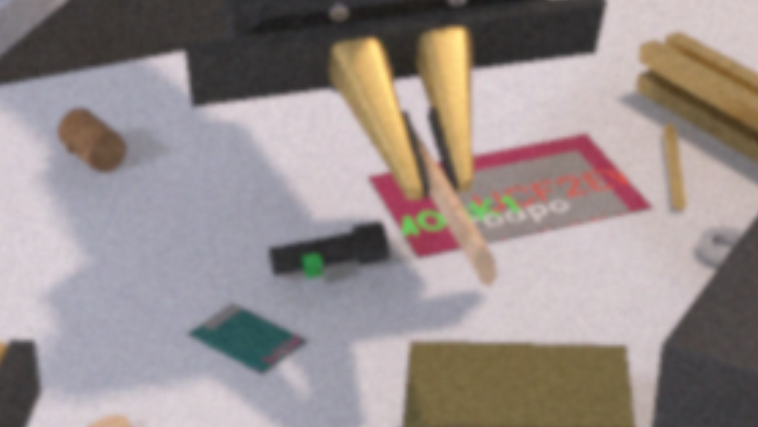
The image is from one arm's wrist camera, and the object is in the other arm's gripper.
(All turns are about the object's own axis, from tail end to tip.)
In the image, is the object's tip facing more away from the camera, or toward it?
toward
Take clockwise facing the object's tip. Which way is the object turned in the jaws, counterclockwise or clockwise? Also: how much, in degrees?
12° counterclockwise
